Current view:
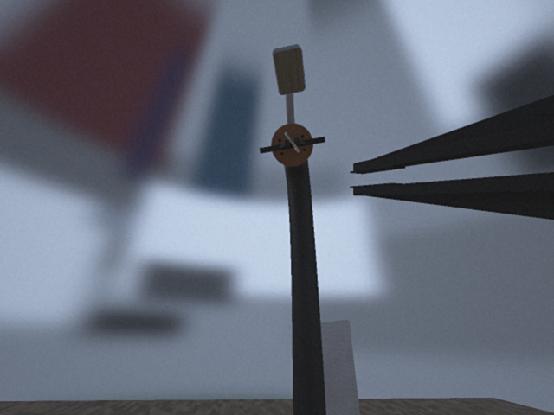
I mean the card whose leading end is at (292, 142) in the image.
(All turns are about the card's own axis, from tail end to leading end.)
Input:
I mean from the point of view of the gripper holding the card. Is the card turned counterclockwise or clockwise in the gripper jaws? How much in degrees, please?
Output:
Clockwise, 27 deg
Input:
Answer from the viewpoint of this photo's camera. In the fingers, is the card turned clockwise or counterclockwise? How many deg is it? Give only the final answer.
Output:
Counterclockwise, 27 deg
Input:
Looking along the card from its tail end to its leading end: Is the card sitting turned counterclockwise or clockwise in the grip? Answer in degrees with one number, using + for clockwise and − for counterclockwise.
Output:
27
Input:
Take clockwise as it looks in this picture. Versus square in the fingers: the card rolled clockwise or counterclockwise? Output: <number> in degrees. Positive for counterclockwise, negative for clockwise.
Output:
27
